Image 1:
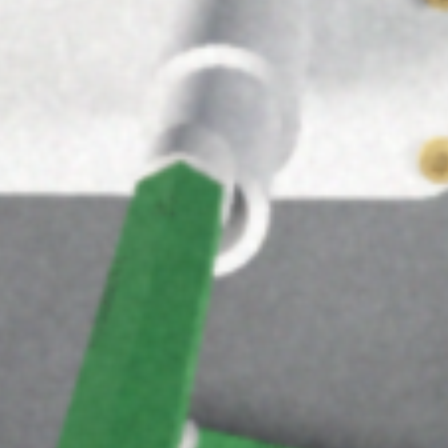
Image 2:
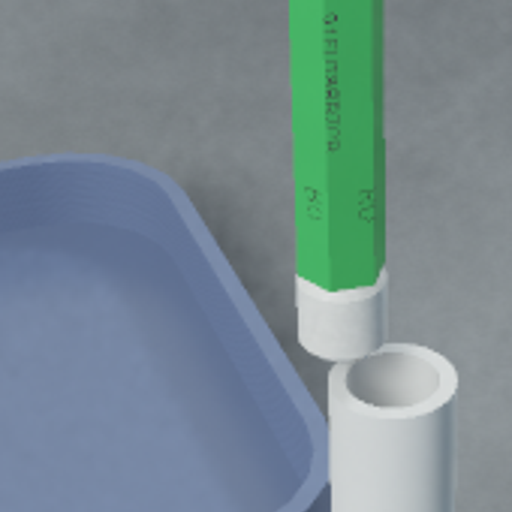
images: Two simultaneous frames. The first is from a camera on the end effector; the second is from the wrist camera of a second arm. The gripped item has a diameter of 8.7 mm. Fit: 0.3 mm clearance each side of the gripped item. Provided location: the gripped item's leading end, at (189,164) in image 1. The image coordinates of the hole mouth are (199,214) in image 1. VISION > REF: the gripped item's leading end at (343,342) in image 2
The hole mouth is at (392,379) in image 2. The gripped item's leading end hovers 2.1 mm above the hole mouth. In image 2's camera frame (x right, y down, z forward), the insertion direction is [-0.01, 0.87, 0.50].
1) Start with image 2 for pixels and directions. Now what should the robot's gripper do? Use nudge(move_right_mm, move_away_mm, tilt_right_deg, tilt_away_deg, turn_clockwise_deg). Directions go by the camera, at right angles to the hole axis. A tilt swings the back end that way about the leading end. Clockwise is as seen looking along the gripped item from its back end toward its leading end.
nudge(4.8, -3.5, 0, 0, 0)
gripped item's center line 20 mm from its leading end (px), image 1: (164,267)
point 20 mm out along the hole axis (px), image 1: (176,321)
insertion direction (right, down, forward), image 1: [0.01, -0.26, 0.97]
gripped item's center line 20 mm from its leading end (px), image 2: (339,165)
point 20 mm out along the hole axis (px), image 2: (392,203)
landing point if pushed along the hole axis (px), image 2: (343,359)
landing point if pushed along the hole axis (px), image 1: (191,155)
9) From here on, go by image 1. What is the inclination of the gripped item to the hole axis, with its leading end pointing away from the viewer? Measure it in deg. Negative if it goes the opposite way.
0.2
